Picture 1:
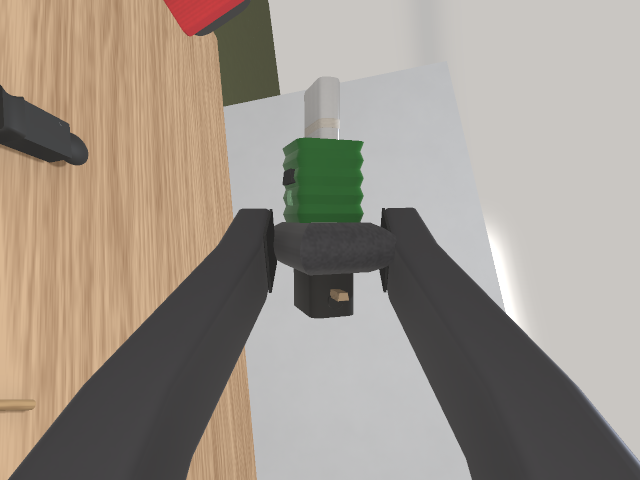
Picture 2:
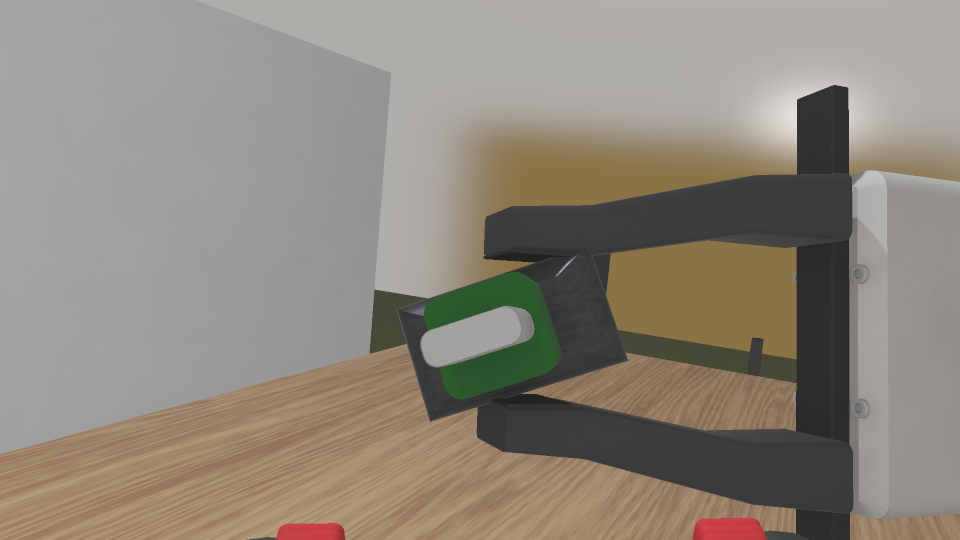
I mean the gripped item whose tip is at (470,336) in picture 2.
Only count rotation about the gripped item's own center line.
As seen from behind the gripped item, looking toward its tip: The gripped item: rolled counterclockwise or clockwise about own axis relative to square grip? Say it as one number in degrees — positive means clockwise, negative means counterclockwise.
+20
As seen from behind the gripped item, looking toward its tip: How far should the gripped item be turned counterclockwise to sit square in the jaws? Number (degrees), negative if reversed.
+20
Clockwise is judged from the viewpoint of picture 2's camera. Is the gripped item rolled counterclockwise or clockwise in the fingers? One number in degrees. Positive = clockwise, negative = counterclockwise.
-20
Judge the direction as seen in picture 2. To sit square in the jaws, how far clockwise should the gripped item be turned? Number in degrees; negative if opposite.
+20
